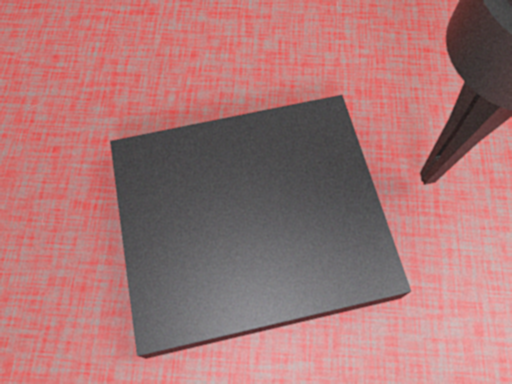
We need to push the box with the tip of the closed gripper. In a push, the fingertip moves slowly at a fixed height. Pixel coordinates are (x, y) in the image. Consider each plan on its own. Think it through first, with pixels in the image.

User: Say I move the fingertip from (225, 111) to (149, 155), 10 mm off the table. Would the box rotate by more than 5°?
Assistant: Center of mass: (251, 217)
Looking along the push, its line passes 77 mm right of the center of mass.
Pushing on the right turns it counterclockwise.
Answer: Yes

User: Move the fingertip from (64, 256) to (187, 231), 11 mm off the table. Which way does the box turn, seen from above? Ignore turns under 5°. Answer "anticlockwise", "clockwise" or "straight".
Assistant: Center of mass: (251, 217)
The line of the push goes through the center of mass.
That leaves almost no lever to turn it.
Answer: straight

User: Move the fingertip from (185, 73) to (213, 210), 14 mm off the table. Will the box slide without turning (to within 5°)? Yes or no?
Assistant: Center of mass: (251, 217)
Looking along the push, its line passes 22 mm right of the center of mass.
Pushing on the right turns it counterclockwise.
Answer: No

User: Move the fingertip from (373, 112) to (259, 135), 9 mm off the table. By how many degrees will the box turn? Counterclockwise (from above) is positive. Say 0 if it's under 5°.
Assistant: Center of mass: (251, 217)
Looking along the push, its line passes 58 mm right of the center of mass.
Pushing on the right turns it counterclockwise.
Answer: 21

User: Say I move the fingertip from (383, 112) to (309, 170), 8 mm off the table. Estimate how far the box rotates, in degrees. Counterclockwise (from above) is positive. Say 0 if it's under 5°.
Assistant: Center of mass: (251, 217)
Looking along the push, its line passes 2 mm right of the center of mass.
That leaves almost no lever to turn it.
Answer: 0

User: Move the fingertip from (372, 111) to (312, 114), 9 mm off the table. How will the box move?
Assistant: Center of mass: (251, 217)
Looking along the push, its line passes 76 mm right of the center of mass.
Pushing on the right turns it counterclockwise.
Answer: It slides, and turns counterclockwise by about 10° (seen from above).

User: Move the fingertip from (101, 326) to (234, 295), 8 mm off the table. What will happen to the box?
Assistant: Center of mass: (251, 217)
Looking along the push, its line passes 46 mm right of the center of mass.
Pushing on the right turns it counterclockwise.
Answer: It slides, and turns counterclockwise by about 20° (seen from above).
